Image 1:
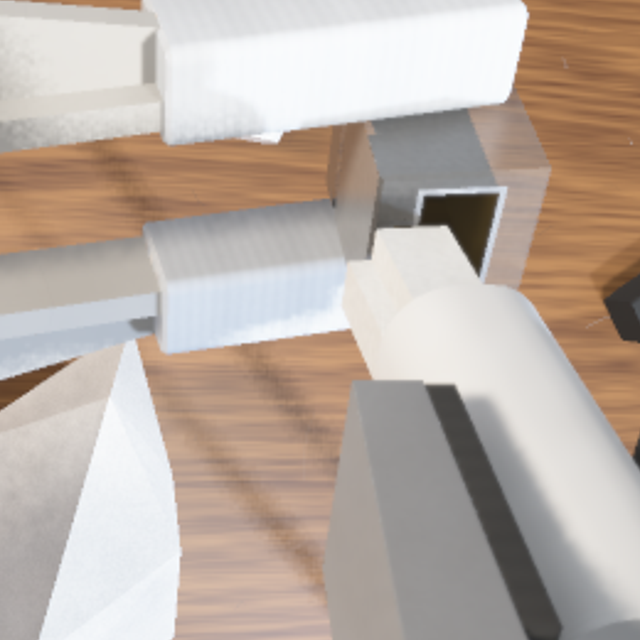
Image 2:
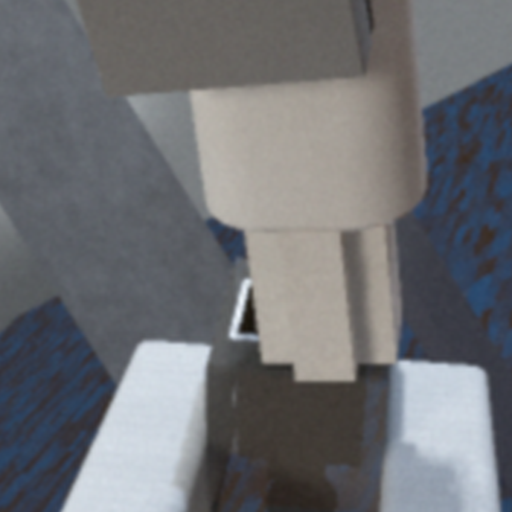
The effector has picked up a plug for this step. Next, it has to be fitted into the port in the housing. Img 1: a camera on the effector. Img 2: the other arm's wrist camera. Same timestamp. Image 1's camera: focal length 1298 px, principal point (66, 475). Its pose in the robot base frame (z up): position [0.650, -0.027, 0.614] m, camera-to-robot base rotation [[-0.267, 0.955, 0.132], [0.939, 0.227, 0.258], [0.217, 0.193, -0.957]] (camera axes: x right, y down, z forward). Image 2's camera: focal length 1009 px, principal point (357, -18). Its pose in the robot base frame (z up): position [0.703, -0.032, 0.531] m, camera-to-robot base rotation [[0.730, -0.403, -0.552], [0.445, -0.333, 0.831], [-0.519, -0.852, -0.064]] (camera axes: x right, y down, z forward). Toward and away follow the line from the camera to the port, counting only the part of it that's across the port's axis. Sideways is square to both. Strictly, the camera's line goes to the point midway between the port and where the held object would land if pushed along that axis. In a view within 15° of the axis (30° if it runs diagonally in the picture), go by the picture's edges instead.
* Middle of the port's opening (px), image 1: (450, 245)
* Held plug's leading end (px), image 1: (400, 280)
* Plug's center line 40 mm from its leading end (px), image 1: (553, 573)
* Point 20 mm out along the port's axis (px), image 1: (500, 393)
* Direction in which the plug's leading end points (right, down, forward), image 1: [-0.08, -0.64, 0.76]
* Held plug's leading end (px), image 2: (334, 340)
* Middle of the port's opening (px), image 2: (305, 313)
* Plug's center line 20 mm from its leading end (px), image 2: (312, 137)
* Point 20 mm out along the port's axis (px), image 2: (309, 127)
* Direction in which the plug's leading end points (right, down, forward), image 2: [0.08, 0.95, 0.31]
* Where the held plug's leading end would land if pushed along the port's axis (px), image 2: (334, 349)
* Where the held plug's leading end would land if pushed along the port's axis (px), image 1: (398, 273)
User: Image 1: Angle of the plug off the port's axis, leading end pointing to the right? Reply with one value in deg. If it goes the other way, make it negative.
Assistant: -7
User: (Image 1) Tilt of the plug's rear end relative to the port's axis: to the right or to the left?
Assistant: Right
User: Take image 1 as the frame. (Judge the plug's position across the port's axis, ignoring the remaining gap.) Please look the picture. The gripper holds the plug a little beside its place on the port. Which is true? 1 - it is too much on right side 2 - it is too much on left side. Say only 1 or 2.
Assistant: 2
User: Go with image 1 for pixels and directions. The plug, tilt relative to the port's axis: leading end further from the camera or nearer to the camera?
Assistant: Further
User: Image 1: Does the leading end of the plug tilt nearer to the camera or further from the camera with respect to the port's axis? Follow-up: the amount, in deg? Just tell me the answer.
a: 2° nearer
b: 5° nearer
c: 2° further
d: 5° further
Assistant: d
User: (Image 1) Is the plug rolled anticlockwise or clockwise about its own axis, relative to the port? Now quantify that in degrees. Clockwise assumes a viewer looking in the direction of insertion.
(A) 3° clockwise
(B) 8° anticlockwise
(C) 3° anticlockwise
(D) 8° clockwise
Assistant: A
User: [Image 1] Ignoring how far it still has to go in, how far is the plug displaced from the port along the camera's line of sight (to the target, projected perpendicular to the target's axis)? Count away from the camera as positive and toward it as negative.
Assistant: +1 mm
